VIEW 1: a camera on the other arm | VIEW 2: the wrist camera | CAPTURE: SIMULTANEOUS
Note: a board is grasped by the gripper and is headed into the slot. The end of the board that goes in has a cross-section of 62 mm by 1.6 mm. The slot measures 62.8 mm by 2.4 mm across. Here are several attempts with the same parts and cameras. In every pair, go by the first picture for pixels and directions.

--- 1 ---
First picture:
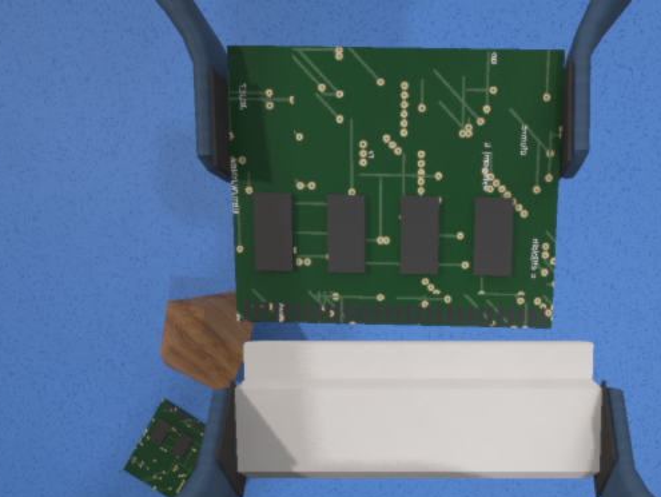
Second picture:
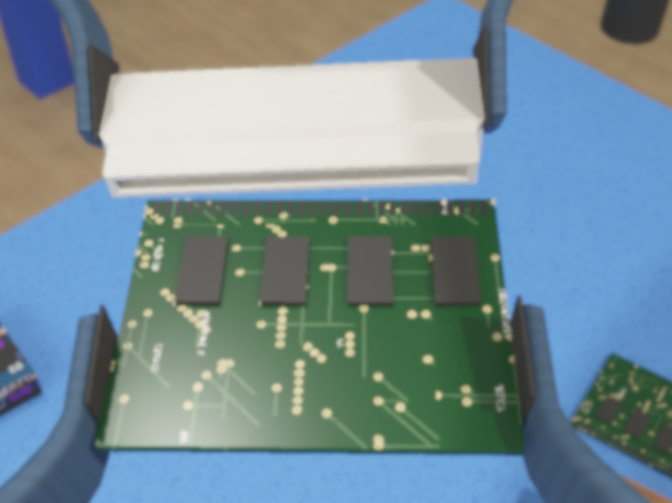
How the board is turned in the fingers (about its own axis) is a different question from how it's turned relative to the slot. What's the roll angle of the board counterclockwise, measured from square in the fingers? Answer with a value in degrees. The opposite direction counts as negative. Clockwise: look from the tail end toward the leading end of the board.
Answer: 0
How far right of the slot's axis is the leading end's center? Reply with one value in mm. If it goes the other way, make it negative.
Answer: -5
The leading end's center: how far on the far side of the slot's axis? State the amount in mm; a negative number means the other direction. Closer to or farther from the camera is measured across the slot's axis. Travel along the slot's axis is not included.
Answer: 3
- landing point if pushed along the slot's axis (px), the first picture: (393, 340)
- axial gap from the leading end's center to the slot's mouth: 3 mm

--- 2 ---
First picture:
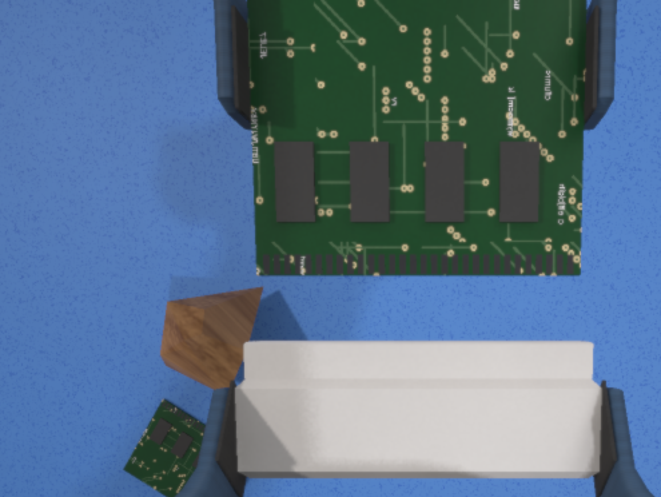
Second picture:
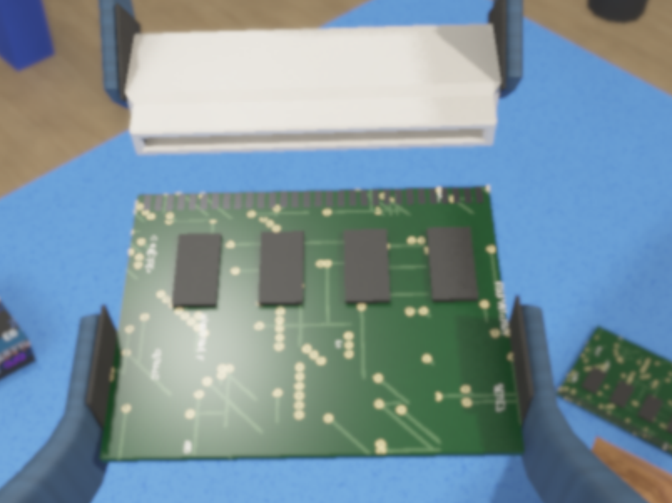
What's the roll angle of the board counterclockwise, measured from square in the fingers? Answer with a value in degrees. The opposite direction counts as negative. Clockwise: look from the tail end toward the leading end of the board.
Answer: 0
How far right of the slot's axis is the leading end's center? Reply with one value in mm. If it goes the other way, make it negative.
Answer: 0
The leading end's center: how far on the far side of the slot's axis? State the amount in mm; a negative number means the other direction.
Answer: 0
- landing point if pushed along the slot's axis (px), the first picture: (419, 341)
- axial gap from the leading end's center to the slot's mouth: 13 mm

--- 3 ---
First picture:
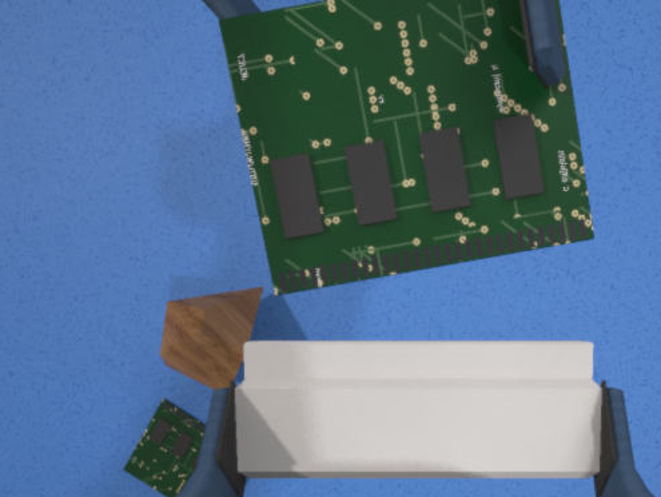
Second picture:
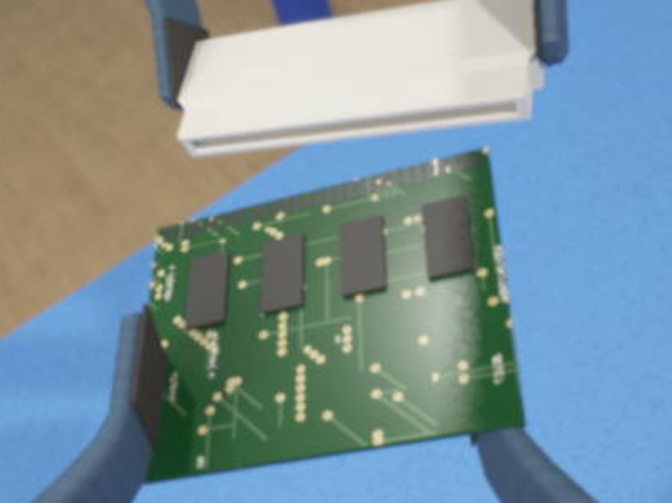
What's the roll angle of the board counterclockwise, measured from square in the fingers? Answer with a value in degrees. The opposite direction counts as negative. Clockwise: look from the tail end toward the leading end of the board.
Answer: 18
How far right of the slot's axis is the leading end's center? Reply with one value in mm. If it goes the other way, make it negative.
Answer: 3
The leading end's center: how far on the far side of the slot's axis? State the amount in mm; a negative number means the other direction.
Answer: 0
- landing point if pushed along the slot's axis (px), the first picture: (434, 341)
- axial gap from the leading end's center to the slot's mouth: 14 mm

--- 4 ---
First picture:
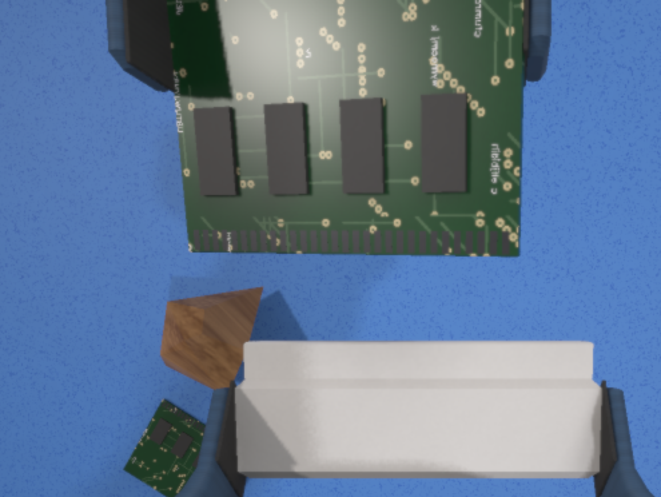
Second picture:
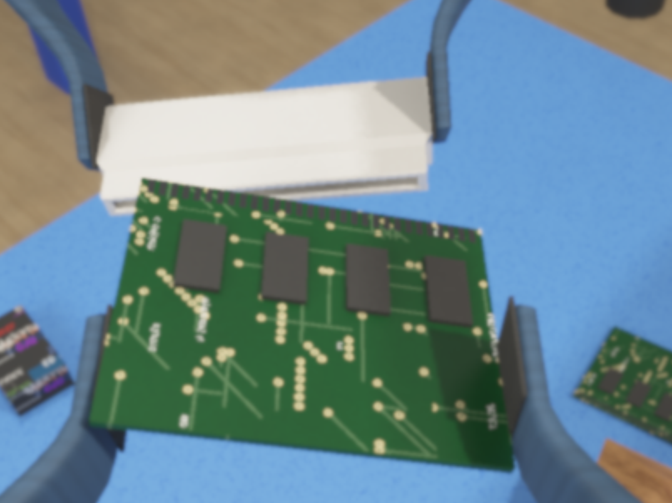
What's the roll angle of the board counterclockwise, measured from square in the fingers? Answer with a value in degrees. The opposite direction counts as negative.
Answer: -13
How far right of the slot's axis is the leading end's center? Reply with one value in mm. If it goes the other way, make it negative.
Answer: -14
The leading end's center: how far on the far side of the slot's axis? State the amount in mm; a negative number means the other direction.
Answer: -12
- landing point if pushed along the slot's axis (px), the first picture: (344, 344)
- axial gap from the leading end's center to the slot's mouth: 16 mm
